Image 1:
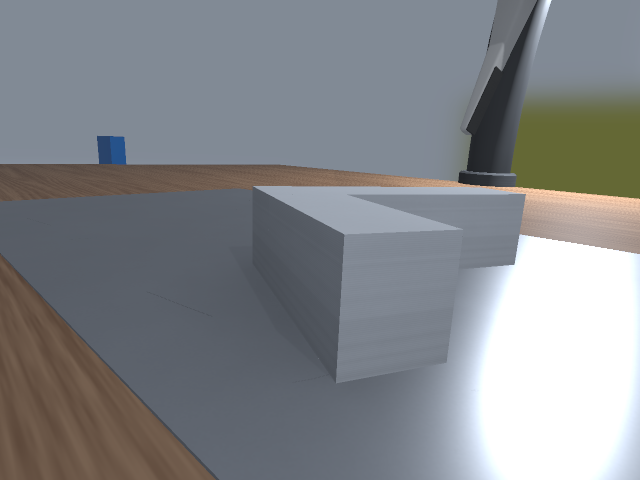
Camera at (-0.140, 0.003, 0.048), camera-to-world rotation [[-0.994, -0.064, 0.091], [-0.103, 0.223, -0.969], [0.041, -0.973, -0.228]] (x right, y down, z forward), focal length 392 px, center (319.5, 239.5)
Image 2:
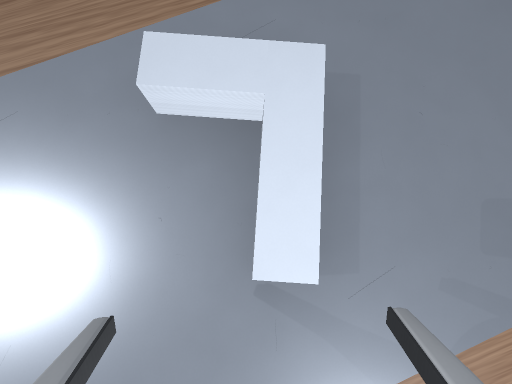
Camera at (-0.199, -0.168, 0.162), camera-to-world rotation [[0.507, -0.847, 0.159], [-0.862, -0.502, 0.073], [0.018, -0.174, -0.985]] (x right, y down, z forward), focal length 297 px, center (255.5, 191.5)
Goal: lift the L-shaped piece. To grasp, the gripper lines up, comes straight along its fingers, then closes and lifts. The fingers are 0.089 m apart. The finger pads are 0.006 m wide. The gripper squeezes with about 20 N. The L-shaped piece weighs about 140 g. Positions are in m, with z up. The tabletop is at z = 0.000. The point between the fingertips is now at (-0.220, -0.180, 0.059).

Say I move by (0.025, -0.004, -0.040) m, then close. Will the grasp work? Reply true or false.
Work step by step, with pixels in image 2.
Open fingertips: (191, 256) and (379, 251)
Their height above the table: 0.019 m
Way in: clear.
The fingers overlap it by 0.016 m from their tips.
Width at the pads: 0.028 m
Once gripped, the pads press on it about 5° from head-on.
Weight: about 140 g
Center of mass: (258, 132)
The pads can hold that.
Answer: true

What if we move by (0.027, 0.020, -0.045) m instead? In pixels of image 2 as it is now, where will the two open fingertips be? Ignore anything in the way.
(153, 227) and (333, 223)

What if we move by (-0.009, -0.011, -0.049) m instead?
(169, 325) and (353, 319)

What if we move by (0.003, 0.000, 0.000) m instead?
(120, 315) and (390, 306)

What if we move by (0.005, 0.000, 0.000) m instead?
(123, 310) and (392, 301)
